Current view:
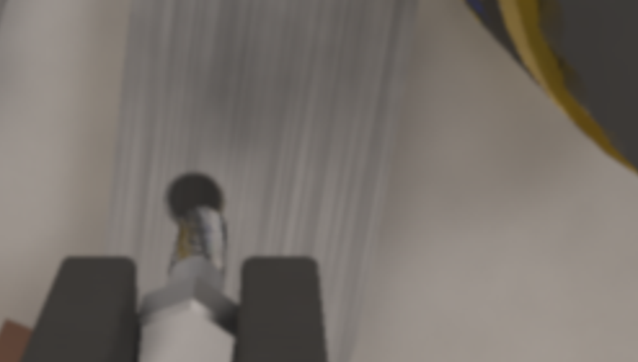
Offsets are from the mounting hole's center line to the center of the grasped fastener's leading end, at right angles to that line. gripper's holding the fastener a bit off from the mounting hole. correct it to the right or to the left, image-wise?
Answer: to the left

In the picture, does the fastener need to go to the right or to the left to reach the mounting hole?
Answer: It needs to go to the left.

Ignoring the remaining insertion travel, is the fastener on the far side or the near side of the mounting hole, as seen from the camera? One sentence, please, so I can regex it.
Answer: It is on the near side.
